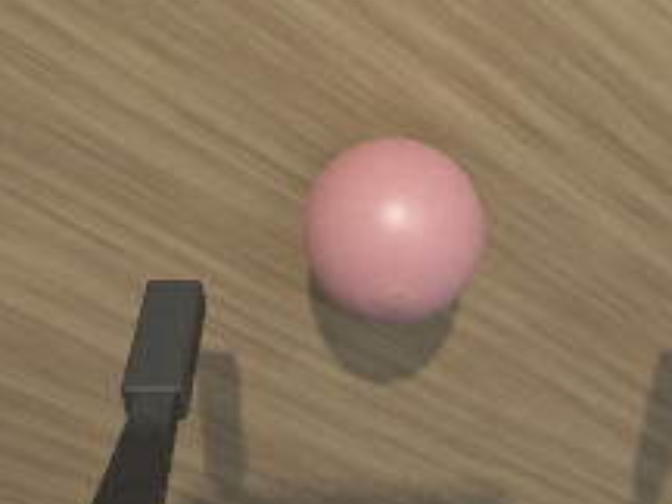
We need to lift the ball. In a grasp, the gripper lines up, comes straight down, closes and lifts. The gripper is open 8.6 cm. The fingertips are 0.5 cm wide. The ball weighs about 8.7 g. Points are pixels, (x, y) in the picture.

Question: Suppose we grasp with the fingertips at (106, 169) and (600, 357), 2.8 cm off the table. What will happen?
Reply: It slips out of the fingers as they lift.
